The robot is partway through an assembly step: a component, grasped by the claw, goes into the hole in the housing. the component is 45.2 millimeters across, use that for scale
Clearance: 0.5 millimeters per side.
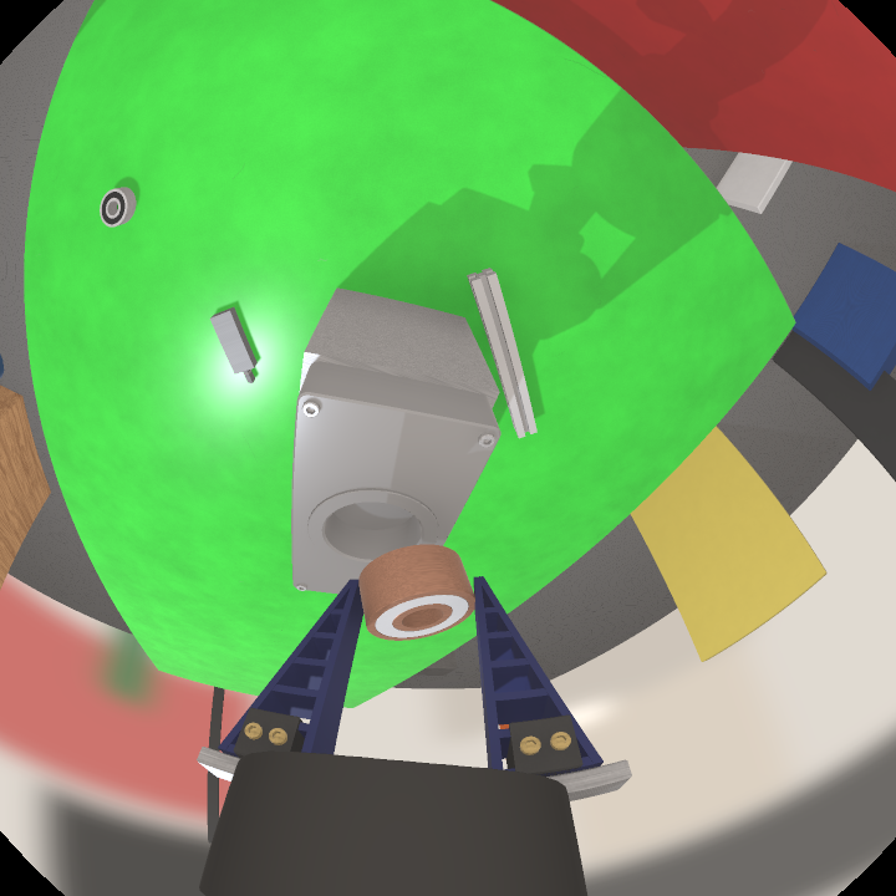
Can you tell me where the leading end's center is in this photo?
(411, 575)
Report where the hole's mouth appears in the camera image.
(373, 535)
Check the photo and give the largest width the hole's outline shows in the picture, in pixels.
97
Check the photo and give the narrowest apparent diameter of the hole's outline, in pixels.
58
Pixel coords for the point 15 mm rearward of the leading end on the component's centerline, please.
(419, 606)
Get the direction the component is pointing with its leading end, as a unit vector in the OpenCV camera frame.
[-0.28, -0.62, 0.73]
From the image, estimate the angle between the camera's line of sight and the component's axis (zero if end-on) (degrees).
60
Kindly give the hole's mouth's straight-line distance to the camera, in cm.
17.6 cm
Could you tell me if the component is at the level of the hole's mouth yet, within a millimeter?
no
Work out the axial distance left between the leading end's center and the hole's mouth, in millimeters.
23.6
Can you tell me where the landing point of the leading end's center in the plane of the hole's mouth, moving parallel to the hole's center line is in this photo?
(407, 532)
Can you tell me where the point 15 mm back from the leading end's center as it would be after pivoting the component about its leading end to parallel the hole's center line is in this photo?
(413, 607)
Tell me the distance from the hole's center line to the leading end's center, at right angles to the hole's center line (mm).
16.5
